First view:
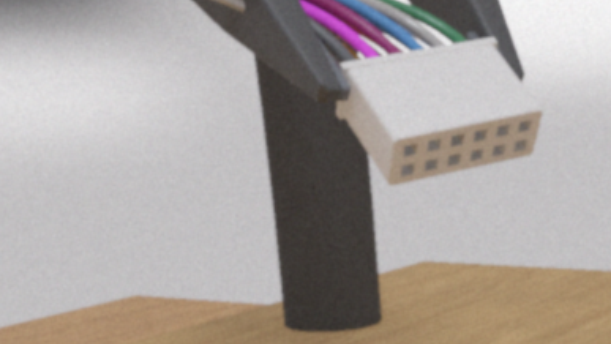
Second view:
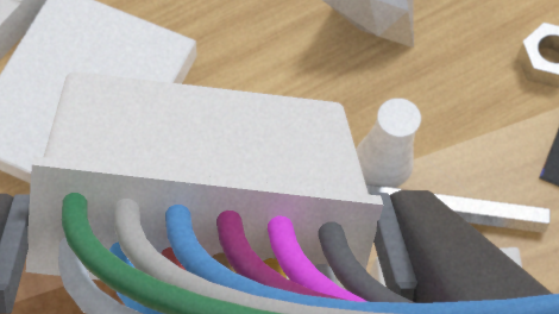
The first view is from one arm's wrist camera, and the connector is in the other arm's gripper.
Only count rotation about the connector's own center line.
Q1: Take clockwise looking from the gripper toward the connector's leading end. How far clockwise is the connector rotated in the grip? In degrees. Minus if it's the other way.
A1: 8
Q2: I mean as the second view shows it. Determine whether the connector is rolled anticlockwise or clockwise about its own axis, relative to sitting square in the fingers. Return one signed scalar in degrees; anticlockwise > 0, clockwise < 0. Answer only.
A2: -8
